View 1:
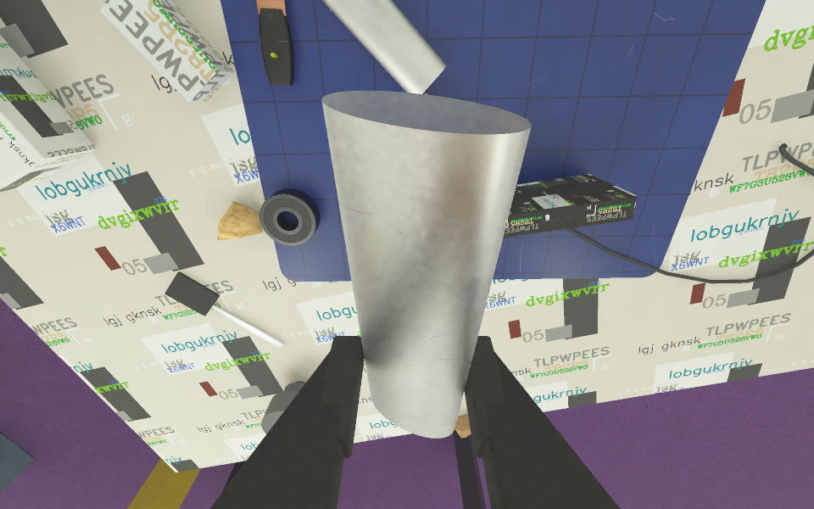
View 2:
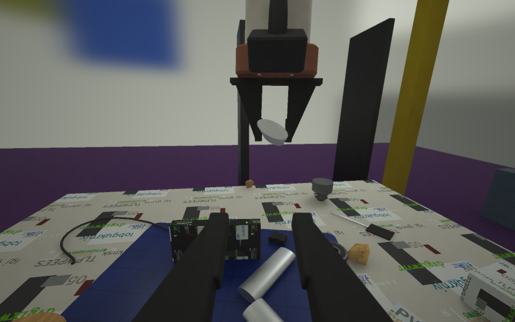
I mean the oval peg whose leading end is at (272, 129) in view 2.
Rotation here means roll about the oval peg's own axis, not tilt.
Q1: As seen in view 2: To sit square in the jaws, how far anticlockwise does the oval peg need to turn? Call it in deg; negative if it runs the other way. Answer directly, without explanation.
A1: 26
